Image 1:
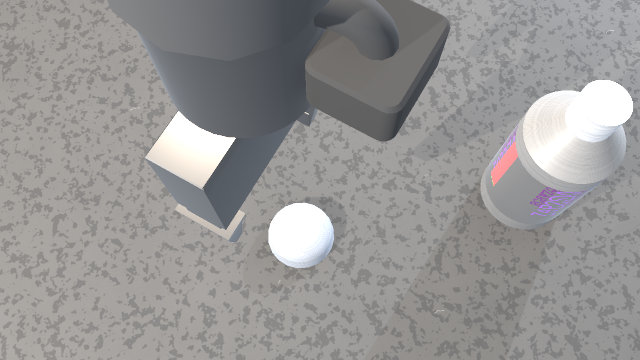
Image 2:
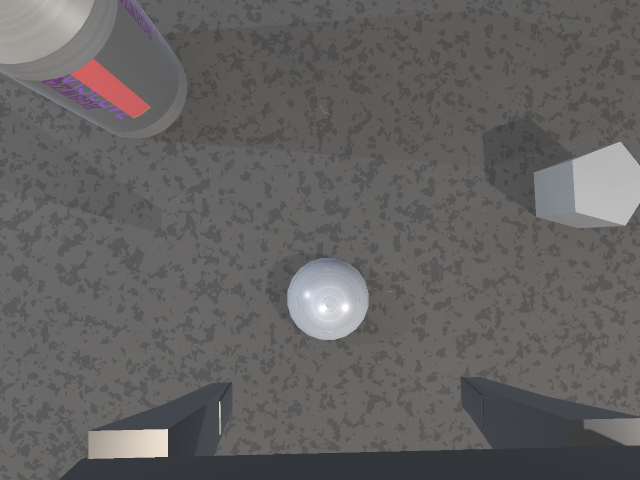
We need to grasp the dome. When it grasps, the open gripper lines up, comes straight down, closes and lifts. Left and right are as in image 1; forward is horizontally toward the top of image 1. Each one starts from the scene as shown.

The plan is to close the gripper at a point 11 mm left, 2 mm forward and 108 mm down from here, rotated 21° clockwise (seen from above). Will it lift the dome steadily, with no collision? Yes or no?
No

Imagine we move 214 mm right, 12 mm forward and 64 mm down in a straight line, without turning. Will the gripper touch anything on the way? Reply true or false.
true

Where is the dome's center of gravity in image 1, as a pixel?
[300, 232]
